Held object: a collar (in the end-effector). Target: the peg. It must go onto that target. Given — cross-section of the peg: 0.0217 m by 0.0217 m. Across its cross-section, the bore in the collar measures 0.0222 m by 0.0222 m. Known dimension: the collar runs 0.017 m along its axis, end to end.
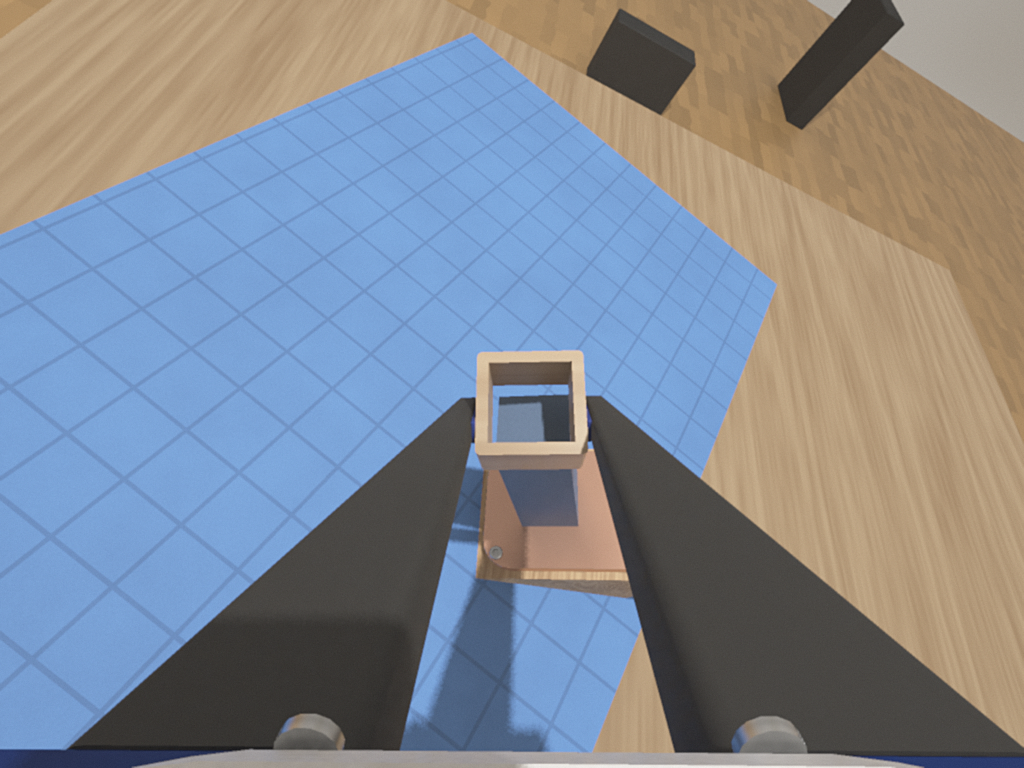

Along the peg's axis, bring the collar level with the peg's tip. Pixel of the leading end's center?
[533, 429]
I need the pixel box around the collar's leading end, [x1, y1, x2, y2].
[480, 374, 583, 470]
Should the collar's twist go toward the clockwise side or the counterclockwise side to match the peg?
clockwise
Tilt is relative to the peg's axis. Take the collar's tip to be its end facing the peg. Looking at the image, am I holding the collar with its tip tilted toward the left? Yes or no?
Yes
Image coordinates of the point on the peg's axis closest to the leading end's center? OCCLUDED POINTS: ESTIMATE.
[531, 418]
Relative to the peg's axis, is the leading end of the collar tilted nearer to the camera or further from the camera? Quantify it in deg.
11° further
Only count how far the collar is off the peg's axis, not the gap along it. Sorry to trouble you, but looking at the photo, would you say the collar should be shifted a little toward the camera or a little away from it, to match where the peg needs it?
away
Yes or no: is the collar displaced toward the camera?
Yes
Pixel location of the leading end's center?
[531, 421]
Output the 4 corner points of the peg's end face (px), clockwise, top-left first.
[499, 396], [569, 394], [570, 460], [494, 461]
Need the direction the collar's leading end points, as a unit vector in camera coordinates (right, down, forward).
[0.04, 0.37, 0.93]
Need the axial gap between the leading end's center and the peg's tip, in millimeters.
5
